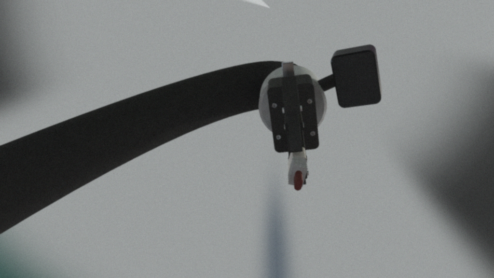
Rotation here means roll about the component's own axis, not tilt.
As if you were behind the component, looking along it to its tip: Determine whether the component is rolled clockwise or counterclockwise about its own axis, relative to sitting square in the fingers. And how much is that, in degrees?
Counterclockwise, 19 degrees
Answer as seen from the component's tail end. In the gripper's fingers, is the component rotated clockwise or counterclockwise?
Counterclockwise
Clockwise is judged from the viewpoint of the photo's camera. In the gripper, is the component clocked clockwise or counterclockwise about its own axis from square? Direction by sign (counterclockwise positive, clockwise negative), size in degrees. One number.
-19
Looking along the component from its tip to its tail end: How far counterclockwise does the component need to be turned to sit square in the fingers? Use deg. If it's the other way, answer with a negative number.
19
